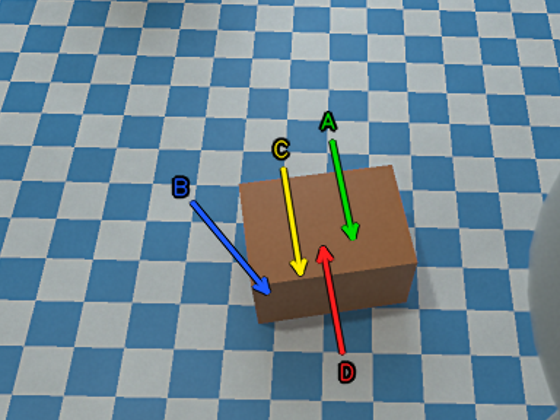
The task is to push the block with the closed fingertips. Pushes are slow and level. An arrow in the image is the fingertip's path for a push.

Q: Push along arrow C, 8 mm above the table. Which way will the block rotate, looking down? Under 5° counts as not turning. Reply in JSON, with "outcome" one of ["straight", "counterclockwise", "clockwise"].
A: {"outcome": "counterclockwise"}

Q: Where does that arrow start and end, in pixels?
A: From (283, 169) to (300, 273)
